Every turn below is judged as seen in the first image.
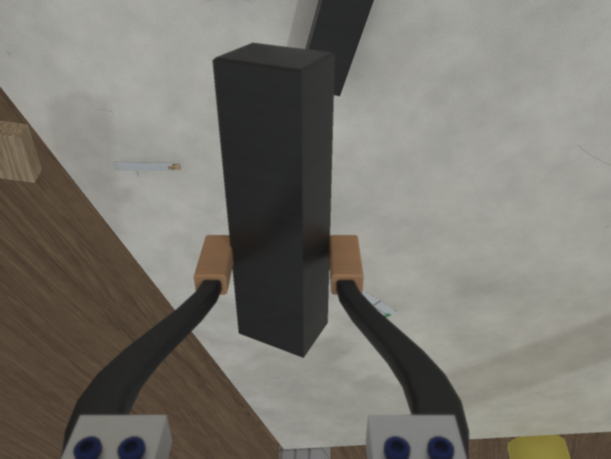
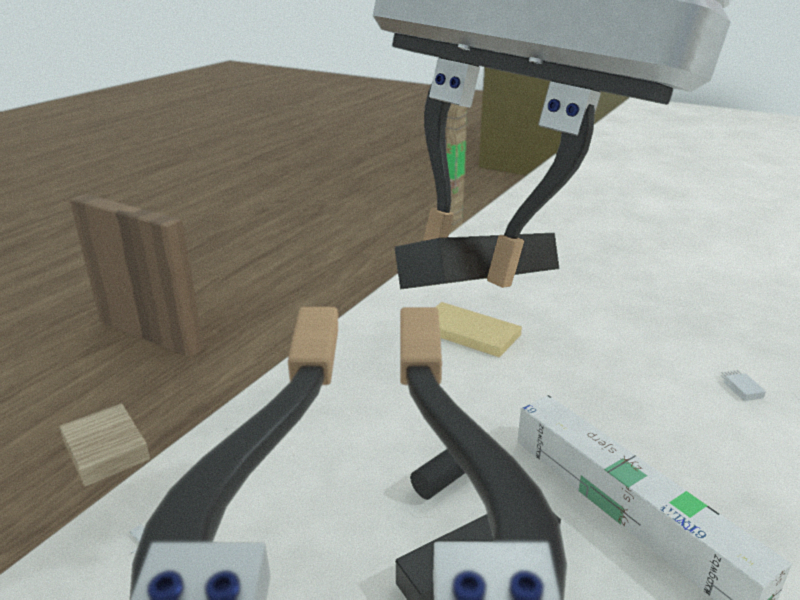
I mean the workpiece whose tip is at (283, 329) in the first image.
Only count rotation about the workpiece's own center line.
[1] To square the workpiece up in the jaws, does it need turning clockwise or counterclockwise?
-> Counterclockwise
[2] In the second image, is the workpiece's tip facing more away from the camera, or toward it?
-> Toward
